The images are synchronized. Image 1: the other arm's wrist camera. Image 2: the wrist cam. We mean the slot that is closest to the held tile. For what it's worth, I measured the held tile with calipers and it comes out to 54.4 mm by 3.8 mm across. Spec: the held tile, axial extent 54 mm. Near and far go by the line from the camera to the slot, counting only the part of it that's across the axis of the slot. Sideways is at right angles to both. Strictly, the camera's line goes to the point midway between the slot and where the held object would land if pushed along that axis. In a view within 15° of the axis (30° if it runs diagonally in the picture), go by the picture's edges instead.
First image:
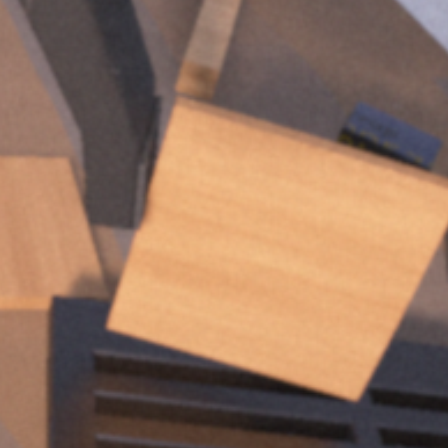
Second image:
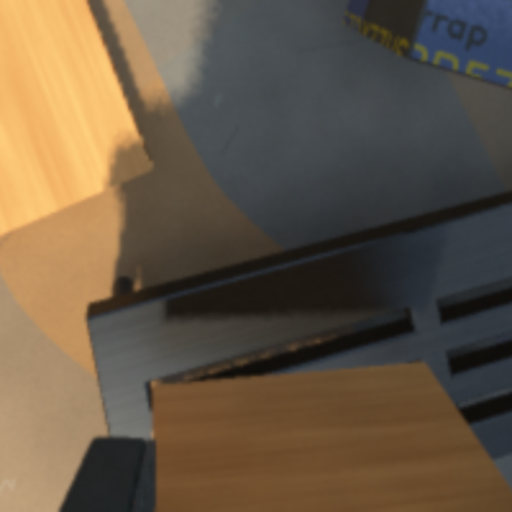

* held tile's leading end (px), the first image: (234, 358)
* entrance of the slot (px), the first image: (224, 376)
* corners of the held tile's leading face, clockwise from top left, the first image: (109, 316), (356, 388), (356, 401), (106, 328)
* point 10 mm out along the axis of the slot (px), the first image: (238, 343)
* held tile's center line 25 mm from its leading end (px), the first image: (273, 267)
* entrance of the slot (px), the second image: (285, 357)
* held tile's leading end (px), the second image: (292, 382)
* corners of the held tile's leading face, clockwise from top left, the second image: (152, 384), (424, 361), (424, 380), (151, 405)
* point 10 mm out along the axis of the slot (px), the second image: (293, 386)
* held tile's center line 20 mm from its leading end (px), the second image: (314, 447)
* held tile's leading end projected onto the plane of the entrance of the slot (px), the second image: (286, 363)
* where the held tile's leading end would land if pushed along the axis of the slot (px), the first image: (225, 380)
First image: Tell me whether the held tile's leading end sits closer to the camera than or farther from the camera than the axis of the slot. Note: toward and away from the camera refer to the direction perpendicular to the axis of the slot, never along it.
closer
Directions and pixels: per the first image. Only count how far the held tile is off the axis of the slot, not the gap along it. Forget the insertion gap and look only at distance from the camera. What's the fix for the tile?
Move it away from the camera.
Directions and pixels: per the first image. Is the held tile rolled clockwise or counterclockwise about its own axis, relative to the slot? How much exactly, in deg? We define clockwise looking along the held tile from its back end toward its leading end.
12° clockwise
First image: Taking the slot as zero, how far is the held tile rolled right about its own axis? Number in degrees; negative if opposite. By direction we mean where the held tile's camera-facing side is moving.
-12
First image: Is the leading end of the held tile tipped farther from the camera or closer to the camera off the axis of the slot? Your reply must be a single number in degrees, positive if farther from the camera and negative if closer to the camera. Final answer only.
-2
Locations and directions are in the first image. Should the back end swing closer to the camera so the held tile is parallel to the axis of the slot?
yes
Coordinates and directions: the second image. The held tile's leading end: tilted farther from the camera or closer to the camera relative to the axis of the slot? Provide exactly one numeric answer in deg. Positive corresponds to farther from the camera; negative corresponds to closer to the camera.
2
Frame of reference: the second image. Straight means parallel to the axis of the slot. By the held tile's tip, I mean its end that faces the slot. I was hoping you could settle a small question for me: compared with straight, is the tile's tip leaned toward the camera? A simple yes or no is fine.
No
